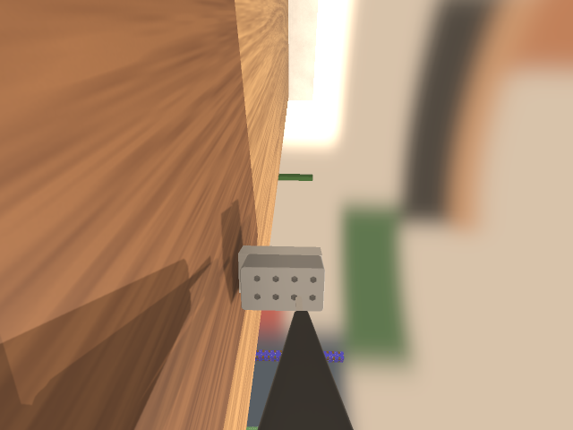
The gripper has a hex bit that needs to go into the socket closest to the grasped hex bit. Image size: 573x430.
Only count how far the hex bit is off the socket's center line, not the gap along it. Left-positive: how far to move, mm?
2 mm
